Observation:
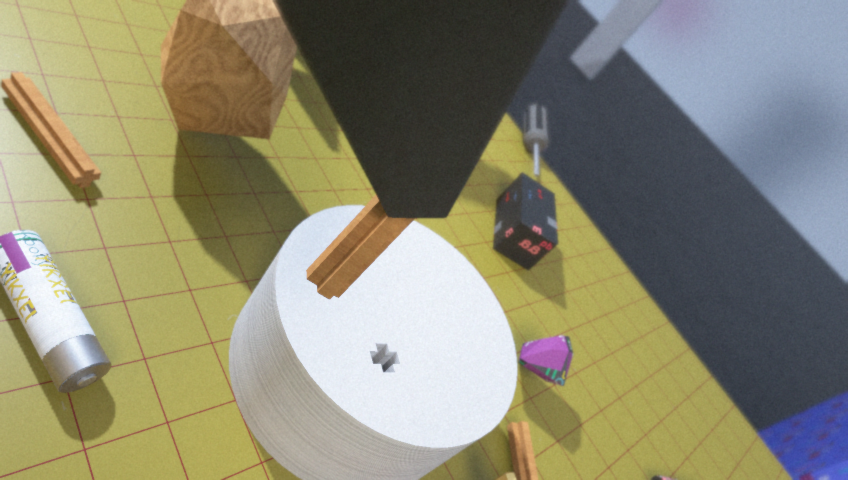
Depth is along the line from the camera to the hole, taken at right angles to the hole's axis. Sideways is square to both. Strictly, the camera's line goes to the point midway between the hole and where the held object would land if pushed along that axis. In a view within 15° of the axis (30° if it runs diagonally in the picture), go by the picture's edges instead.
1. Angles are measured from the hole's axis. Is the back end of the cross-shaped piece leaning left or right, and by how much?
Right, 2.7°
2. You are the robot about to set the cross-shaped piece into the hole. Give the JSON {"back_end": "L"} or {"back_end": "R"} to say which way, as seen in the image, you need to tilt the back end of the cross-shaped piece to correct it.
{"back_end": "L"}
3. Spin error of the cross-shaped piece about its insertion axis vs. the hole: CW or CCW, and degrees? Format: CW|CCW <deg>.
CW 17.7
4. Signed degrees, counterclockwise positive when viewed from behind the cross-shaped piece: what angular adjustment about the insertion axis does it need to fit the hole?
+17.7
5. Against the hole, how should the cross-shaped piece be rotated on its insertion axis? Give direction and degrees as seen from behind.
Anticlockwise 17.7°
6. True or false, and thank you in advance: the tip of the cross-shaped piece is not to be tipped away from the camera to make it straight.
False
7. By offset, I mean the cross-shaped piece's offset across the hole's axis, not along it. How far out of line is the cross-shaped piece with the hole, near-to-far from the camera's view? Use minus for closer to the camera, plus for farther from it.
-29.3 mm
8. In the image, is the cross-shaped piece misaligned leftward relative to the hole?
Yes
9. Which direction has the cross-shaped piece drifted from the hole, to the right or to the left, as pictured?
It has drifted to the left.
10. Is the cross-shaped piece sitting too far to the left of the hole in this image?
Yes
